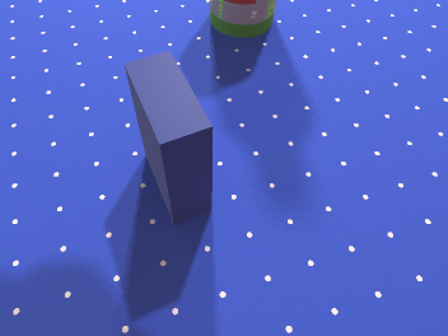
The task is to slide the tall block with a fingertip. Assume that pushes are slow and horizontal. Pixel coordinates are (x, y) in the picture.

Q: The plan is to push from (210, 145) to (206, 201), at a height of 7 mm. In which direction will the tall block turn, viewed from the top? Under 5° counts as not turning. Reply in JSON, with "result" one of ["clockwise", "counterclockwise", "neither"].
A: {"result": "clockwise"}
